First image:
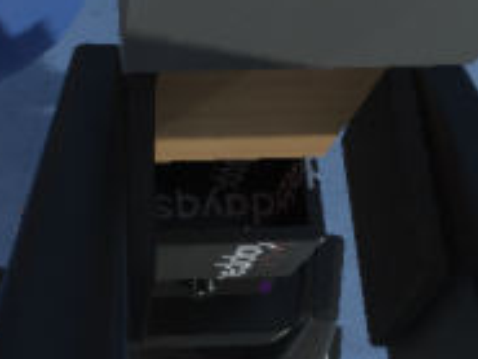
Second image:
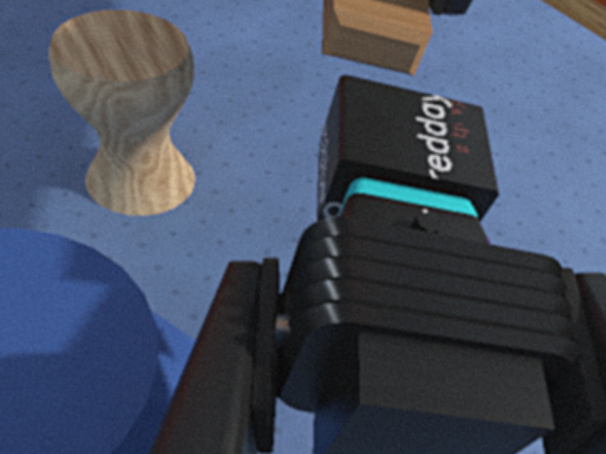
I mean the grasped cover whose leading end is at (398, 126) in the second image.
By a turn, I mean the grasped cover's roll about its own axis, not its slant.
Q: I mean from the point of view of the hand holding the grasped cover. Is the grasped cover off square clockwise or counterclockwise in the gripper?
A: Clockwise
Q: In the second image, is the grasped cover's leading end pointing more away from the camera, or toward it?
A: Away
